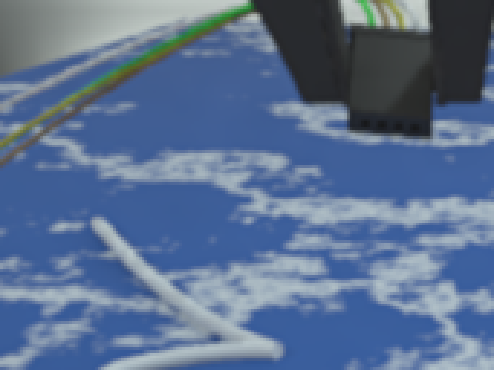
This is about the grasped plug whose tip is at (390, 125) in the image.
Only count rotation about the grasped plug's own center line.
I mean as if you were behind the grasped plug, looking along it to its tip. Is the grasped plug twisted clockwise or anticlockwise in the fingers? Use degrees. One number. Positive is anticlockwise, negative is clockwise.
7
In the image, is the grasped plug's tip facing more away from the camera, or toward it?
Toward
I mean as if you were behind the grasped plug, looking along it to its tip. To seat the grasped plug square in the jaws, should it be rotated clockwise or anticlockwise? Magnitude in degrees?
Clockwise, 7 deg
